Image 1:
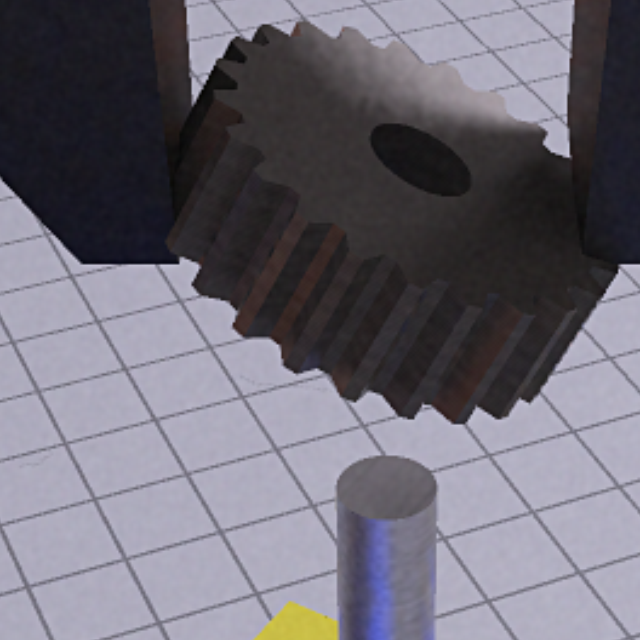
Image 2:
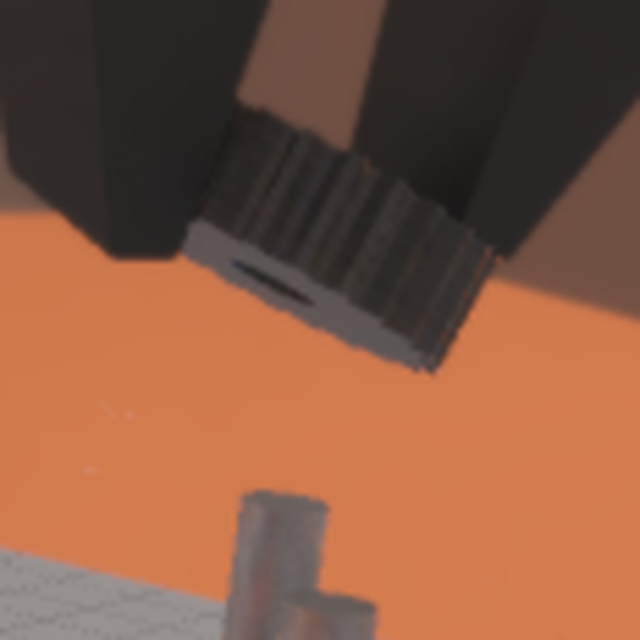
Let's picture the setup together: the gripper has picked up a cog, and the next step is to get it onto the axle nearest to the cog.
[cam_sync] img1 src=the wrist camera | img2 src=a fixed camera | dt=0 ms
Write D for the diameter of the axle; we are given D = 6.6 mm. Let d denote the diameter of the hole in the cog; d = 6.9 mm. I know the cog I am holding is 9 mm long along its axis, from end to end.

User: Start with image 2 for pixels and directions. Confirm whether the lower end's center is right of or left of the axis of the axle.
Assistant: Left
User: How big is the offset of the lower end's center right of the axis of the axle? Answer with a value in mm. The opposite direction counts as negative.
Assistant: -3
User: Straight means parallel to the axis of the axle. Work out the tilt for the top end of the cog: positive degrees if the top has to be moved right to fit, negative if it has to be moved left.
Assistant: -21°
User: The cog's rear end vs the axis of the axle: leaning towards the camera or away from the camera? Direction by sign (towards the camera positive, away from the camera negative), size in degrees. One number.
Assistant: -16
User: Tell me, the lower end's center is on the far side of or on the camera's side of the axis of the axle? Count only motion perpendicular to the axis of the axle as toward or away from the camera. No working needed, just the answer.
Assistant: Far side
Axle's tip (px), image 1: (386, 487)
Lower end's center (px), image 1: (358, 267)
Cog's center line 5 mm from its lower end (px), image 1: (393, 206)
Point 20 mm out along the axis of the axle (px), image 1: (387, 228)
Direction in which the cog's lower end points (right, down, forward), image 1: [-0.44, 0.77, 0.47]
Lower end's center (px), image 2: (271, 282)
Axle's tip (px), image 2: (285, 501)
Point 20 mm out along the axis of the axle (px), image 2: (323, 224)
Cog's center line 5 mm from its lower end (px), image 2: (304, 220)
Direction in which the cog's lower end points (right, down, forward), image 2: [-0.47, 0.88, 0.11]
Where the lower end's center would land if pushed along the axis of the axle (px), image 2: (243, 492)
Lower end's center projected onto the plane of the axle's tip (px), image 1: (359, 459)
